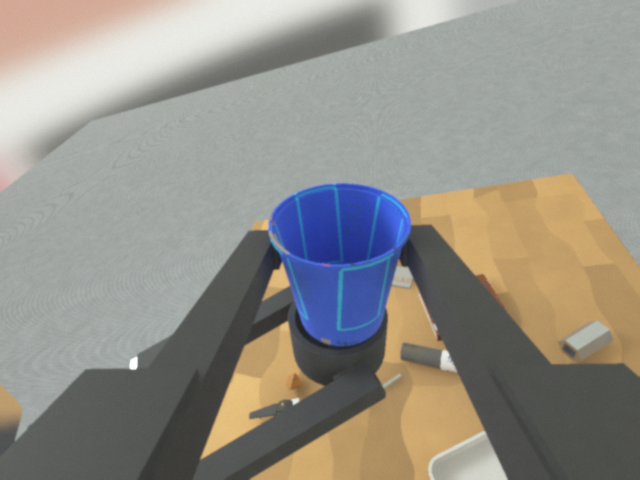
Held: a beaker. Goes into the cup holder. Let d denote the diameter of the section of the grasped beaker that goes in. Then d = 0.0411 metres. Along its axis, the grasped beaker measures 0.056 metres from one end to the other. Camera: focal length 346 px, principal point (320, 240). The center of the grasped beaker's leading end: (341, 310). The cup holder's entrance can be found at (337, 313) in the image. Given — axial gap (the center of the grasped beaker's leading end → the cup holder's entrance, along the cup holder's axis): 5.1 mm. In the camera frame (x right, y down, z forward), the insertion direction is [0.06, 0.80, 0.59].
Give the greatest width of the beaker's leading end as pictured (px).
82 px
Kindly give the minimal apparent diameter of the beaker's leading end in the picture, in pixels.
65 px
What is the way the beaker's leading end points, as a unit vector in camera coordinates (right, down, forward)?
[0.06, 0.78, 0.62]
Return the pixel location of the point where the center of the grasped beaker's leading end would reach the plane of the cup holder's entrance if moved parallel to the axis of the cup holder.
(341, 317)
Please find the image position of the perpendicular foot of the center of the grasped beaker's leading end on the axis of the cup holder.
(337, 306)
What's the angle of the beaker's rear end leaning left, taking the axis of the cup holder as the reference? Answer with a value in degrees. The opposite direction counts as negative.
0
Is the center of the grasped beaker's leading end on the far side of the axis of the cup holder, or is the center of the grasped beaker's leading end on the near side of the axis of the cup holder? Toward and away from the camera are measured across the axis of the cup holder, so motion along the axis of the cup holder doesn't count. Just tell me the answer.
near side
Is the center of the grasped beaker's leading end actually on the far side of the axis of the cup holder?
no
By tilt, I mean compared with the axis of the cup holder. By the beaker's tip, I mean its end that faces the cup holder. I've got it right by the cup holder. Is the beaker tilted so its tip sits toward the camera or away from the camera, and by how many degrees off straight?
Tip away from the camera, 2°
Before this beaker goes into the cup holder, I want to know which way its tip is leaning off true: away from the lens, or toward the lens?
Away from the lens
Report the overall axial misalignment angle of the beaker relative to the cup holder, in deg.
2°
